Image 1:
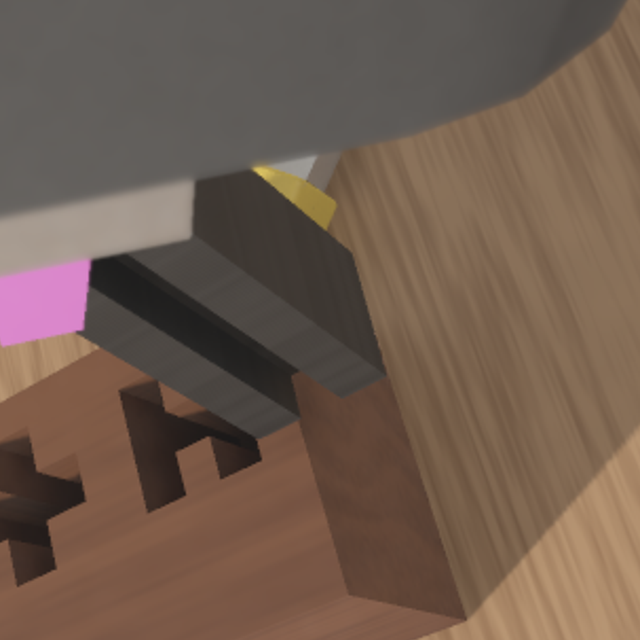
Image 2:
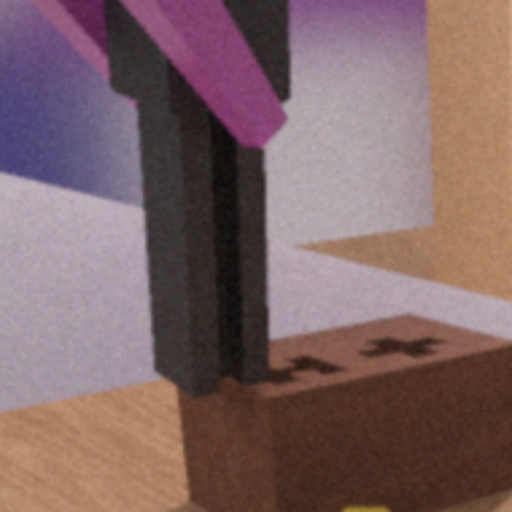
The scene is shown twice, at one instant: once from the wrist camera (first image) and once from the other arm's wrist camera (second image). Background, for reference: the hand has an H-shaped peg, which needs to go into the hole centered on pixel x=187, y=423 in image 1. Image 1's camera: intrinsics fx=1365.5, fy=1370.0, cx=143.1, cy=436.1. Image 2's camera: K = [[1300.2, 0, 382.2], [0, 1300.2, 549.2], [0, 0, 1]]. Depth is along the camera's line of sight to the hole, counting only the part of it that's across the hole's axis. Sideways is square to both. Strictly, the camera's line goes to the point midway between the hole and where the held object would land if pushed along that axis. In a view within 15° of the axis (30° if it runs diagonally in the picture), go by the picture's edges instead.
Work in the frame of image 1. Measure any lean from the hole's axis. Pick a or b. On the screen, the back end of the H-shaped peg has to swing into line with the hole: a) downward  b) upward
a
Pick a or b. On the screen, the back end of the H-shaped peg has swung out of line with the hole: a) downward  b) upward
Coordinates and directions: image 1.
b
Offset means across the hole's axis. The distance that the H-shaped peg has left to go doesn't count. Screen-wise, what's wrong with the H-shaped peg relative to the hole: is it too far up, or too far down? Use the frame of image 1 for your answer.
It's too far up on the screen.
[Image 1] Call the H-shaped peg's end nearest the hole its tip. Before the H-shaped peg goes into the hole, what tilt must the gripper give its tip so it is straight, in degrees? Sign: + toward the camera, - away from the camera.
-5°
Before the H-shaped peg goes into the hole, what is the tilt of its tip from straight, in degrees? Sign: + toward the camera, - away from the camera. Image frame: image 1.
+5°
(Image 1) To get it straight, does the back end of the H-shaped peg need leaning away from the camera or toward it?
Toward the camera
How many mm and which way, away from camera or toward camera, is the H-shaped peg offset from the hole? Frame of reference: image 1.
13.8 mm toward the camera.
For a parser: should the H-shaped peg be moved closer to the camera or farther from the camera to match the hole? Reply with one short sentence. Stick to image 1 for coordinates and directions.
It should be moved farther from the camera.
